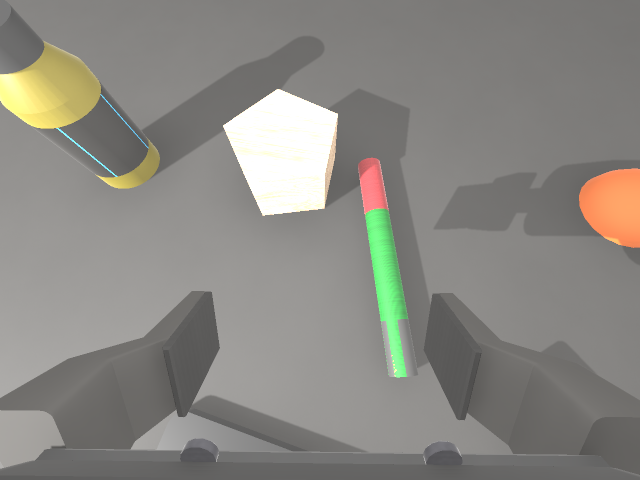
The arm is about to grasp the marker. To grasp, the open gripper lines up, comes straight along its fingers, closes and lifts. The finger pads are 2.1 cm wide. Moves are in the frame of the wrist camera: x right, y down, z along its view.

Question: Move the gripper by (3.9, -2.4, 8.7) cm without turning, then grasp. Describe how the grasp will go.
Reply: It's held firmly, and lifts cleanly.

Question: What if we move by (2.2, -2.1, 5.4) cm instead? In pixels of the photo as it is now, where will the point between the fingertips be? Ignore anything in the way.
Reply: (363, 248)

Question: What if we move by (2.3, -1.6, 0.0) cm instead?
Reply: (394, 271)

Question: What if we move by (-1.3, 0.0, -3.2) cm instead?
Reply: (260, 367)

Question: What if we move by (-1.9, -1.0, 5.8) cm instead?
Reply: (284, 270)

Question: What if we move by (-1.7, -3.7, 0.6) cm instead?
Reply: (271, 208)

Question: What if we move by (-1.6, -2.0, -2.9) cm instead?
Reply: (247, 269)

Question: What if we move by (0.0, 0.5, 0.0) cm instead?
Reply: (321, 336)

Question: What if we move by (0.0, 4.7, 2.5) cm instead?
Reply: (321, 419)
